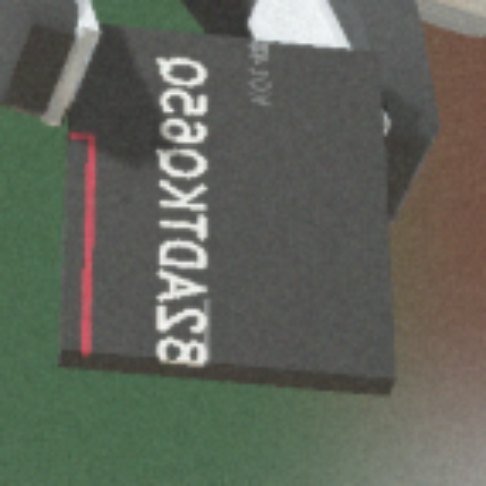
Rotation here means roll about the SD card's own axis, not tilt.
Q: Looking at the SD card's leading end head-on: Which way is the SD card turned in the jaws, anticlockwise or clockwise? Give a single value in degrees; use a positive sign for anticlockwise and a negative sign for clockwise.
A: 16
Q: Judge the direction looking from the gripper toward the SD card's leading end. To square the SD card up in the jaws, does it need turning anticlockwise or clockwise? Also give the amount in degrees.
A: 16 deg anticlockwise
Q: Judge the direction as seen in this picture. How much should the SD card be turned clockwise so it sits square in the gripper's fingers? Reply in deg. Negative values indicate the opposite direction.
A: 16
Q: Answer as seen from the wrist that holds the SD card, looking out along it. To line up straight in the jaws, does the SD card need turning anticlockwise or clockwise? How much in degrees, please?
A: 16 deg anticlockwise
